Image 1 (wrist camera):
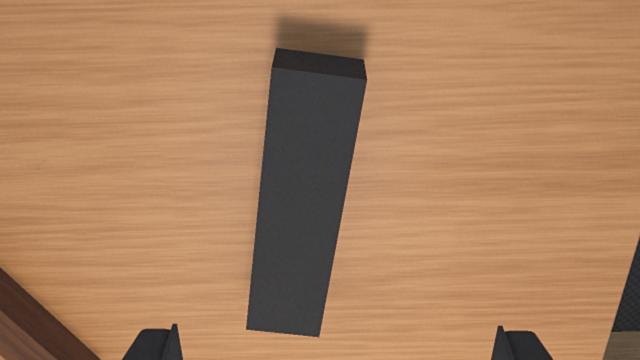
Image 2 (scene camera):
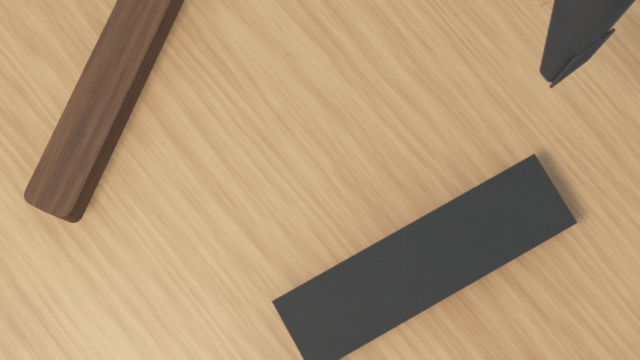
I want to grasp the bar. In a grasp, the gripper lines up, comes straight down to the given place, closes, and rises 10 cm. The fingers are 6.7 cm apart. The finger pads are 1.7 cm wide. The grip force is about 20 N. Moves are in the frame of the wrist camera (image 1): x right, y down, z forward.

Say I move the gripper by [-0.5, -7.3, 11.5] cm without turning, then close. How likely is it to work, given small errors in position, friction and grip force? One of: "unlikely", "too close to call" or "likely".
too close to call
